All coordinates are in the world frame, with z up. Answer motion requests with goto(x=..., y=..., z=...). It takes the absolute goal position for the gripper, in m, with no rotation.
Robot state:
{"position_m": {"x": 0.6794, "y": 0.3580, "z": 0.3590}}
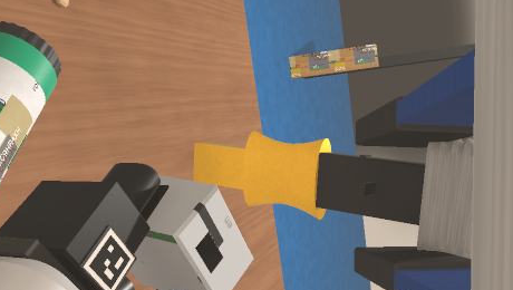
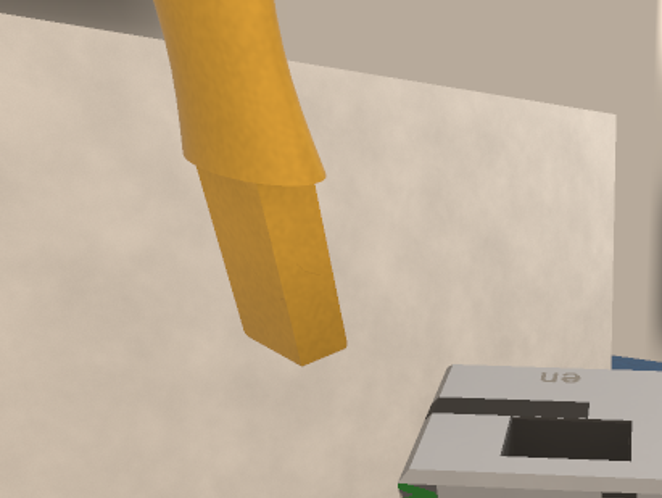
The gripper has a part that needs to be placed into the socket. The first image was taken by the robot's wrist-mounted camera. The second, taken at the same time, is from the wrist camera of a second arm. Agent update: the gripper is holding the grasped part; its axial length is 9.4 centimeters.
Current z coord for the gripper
0.3590 m

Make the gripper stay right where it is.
goto(x=0.6794, y=0.3580, z=0.3590)
